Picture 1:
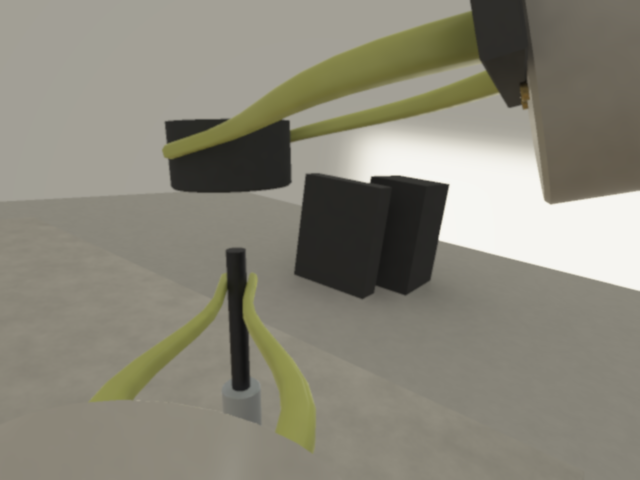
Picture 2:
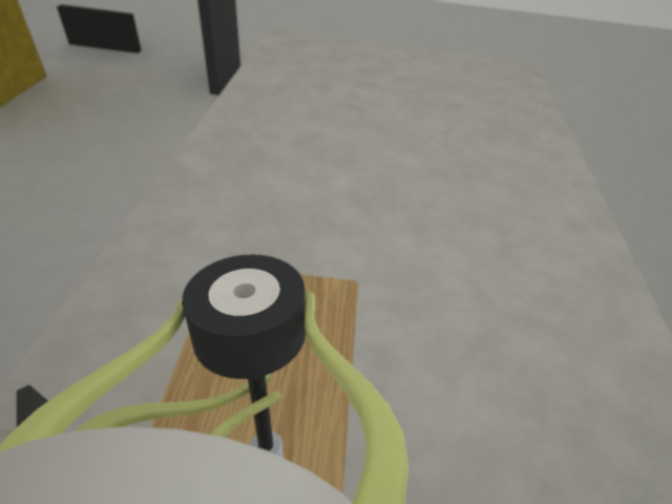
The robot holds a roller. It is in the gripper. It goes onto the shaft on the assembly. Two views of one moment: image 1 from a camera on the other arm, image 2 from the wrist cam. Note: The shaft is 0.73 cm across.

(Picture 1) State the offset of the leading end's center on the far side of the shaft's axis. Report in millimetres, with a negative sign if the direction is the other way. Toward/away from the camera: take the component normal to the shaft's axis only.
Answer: 0.0

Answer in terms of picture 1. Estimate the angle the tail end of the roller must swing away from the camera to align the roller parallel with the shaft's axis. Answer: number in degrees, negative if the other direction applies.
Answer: -0.9

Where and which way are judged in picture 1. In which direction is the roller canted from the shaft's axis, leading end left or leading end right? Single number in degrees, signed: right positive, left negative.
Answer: 1.3

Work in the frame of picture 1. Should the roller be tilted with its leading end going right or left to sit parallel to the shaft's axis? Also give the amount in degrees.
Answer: 1.3° left
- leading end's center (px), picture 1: (232, 185)
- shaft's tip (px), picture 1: (235, 249)
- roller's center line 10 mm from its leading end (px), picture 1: (231, 156)
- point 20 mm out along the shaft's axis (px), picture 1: (233, 194)
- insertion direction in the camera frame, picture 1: [-0.01, 0.97, 0.25]
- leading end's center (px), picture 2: (250, 334)
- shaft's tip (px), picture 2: (255, 373)
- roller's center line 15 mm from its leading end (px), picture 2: (246, 304)
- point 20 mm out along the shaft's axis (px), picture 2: (251, 340)
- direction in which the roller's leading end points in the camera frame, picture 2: [-0.02, 0.80, 0.60]
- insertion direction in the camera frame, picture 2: [-0.03, 0.78, 0.62]
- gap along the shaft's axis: 23.1 mm
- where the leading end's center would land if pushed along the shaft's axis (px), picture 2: (255, 373)
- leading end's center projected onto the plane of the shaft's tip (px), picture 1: (235, 249)
